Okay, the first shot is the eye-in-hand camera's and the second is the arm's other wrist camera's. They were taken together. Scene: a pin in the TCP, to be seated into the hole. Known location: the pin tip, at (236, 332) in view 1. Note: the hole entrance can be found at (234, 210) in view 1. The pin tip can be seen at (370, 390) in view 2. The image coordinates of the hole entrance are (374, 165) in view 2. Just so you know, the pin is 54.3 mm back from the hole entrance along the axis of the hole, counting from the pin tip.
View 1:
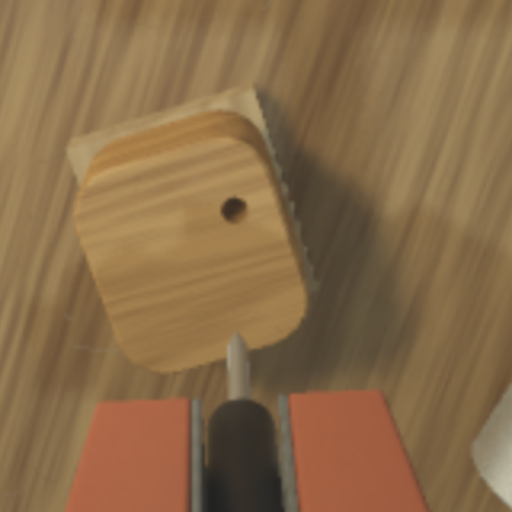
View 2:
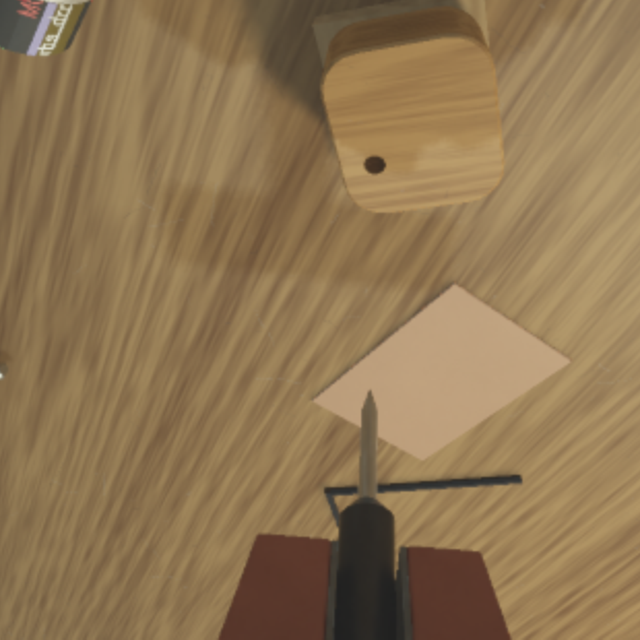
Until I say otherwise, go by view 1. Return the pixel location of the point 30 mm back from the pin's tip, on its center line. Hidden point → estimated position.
(244, 500)
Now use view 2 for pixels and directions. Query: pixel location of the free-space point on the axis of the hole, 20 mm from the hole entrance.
(373, 219)
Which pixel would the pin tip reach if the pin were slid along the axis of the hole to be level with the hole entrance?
(374, 190)
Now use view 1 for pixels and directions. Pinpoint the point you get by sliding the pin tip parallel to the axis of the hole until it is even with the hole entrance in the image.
(229, 174)
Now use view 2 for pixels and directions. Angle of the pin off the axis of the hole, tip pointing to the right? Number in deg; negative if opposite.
0
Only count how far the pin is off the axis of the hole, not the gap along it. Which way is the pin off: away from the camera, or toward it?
away
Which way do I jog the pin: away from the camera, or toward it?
toward
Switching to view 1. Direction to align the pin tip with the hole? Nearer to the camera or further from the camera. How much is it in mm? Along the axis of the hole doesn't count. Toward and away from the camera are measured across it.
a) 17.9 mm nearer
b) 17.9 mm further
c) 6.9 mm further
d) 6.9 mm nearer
c
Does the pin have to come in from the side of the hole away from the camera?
No
